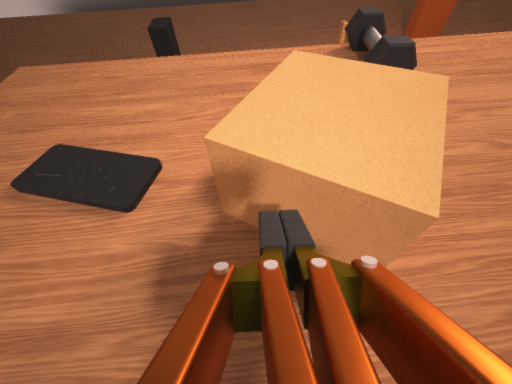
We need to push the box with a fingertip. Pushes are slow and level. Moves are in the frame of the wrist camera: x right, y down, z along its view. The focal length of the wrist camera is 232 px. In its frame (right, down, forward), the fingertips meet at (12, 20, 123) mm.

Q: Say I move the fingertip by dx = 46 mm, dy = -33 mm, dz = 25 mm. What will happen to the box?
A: It slides, and turns counterclockwise by about 10° (seen from above).

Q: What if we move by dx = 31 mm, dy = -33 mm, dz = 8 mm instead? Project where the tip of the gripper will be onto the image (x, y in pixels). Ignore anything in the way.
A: (332, 169)

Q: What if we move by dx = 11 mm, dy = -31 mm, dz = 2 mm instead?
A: (298, 170)

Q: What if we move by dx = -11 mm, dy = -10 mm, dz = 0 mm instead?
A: (257, 210)

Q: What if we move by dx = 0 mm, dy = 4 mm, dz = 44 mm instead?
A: (272, 224)
